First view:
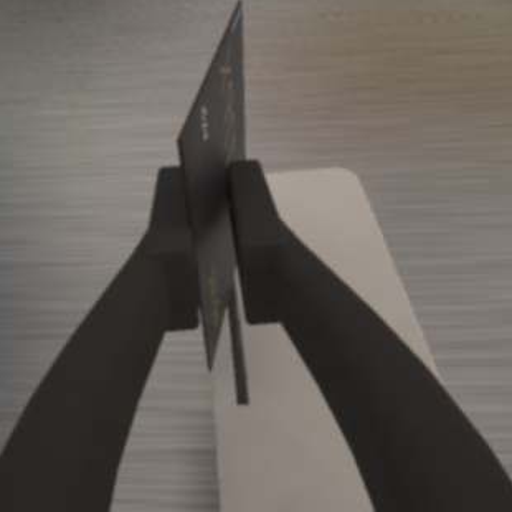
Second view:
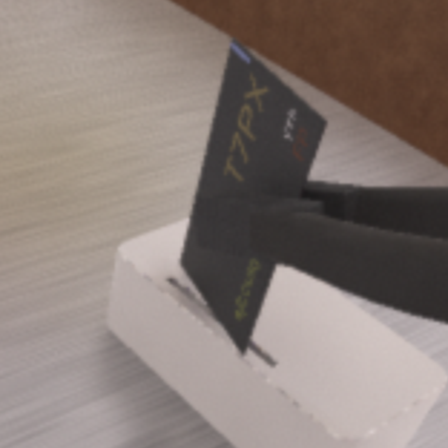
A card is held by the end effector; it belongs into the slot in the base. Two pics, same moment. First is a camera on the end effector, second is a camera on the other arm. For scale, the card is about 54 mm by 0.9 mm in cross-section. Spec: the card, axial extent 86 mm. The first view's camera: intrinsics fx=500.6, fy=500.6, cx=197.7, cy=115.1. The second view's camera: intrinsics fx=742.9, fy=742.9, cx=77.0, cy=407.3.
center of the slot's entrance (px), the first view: (232, 306)
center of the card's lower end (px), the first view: (230, 286)
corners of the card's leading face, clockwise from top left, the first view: (243, 223), (246, 224), (212, 367), (209, 366)
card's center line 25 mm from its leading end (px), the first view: (227, 237)
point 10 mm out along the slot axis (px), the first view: (231, 288)
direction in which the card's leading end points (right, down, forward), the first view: [0.08, 0.78, 0.62]
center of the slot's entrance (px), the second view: (220, 319)
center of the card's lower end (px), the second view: (209, 307)
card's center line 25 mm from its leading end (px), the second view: (225, 251)
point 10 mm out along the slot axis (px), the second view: (226, 298)
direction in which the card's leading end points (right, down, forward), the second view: [-0.09, 0.67, 0.73]
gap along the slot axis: 1.5 mm
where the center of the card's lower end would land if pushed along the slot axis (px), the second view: (208, 310)
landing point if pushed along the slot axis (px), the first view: (230, 289)

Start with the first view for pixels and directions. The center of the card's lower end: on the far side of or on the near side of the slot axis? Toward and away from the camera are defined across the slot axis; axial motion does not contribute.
far side

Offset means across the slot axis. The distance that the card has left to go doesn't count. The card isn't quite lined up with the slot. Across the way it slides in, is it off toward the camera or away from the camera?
away

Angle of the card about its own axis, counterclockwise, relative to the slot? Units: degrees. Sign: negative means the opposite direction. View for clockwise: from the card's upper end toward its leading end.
-17

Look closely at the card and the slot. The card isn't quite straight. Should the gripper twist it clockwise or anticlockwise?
anticlockwise

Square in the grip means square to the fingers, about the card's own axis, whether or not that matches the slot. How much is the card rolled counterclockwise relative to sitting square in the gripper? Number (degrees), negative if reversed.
-17

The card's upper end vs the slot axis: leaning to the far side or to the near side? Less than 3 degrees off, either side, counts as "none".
none

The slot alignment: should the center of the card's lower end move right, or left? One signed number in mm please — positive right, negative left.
0.4
